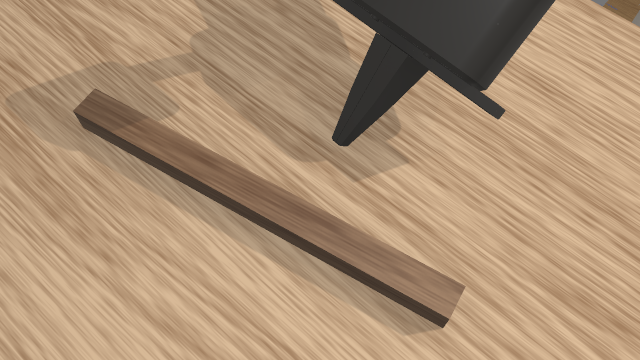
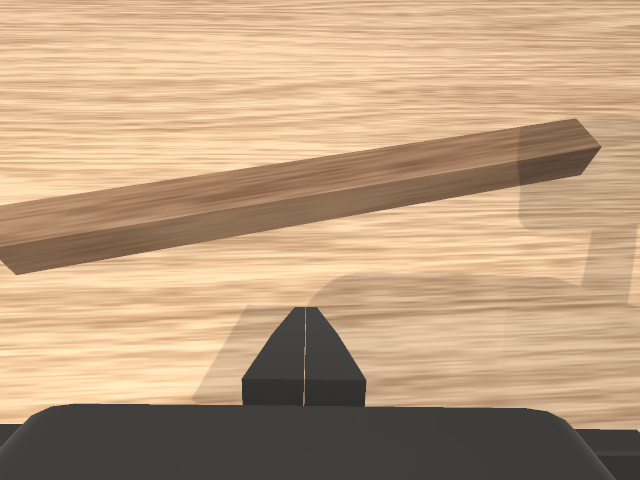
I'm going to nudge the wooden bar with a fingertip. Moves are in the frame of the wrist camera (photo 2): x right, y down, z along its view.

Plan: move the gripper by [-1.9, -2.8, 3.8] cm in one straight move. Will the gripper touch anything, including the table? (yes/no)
yes
